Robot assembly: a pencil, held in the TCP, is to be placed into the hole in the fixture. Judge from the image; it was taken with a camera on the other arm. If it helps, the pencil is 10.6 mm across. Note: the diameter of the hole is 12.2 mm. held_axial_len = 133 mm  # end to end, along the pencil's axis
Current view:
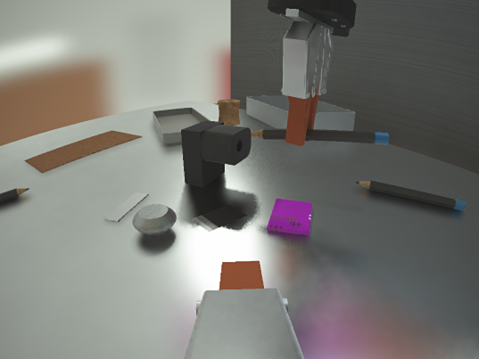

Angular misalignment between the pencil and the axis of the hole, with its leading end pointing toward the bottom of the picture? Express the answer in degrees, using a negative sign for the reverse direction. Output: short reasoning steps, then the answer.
Leading end at [247, 133]
50 mm back along its center line: [298, 134]
If it were straight, that would be at [297, 141]
The difference has a component of 7.0 px toward the top of the picture
At about 1.08 px/mm, that's 7.0 / 1.08 = 6.5 mm
Its back end leans asin(6.5 / 50) = 7° that way, so its leading end points toward the bottom of the picture
Final answer: 7
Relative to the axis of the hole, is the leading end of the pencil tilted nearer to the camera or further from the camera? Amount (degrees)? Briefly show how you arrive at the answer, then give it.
If it were straight, the pencil would be seen about 66° from end-on
It's seen about 70° from end-on
Its back end leans 70 - 66 = 4° further from the camera, so its leading end points nearer to the camera
Final answer: 4 deg nearer
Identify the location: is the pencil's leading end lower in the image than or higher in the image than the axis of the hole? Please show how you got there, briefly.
Leading end at [247, 133], hole at [239, 145]
Gap along the axis ≈ 7.8 mm
Pushed straight in, it lands at [240, 132]
Its miss has a component of 12.9 px toward the top of the picture
Scale that way ≈ 1.01 px/mm
Offset = 12.9 / 1.01 = 12.8 mm
Final answer: higher
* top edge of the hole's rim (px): [240, 139]
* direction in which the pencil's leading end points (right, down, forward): [-0.93, -0.08, 0.35]
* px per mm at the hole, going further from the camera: 0.4
